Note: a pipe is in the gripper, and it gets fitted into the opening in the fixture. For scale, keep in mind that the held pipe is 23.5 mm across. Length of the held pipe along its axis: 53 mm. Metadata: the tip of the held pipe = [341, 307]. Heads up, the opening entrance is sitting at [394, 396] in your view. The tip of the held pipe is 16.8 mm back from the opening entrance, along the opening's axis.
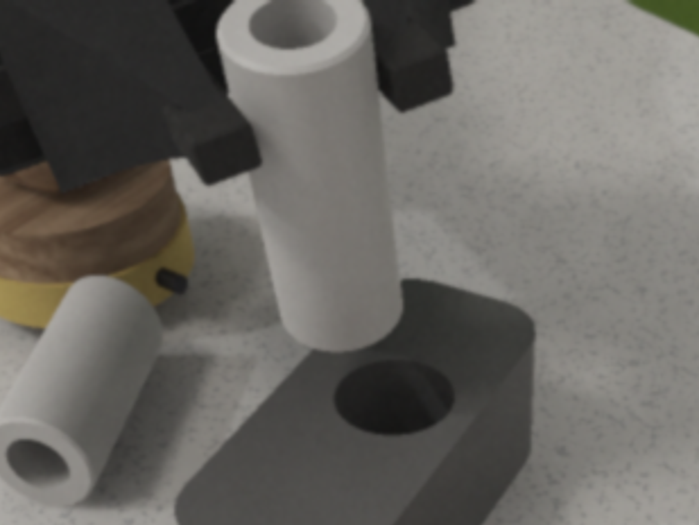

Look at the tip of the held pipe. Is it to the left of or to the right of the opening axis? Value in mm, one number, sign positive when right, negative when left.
-8.8
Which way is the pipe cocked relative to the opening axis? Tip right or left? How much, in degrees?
3° right
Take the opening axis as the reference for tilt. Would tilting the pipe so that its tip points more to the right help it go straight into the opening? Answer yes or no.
no
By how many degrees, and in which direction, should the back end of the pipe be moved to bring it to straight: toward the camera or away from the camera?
8°, away from the camera
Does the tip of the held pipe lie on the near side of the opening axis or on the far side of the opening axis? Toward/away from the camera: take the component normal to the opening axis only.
Far side
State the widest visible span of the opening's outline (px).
121
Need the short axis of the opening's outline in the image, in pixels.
75
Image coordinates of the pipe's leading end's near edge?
[345, 351]
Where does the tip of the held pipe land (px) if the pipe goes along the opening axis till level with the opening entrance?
[349, 383]
